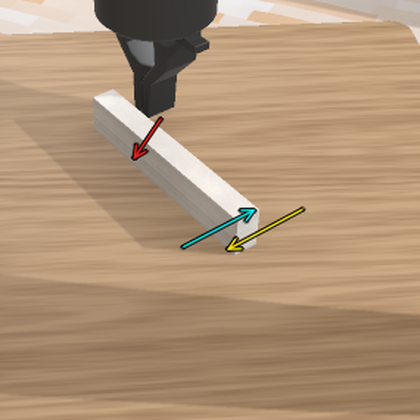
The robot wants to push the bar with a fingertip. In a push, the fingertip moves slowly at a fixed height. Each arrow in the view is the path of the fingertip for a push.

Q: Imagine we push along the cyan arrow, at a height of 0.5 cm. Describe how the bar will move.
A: It slides, and turns counterclockwise by about 25° (seen from above).

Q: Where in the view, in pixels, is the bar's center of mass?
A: (169, 166)
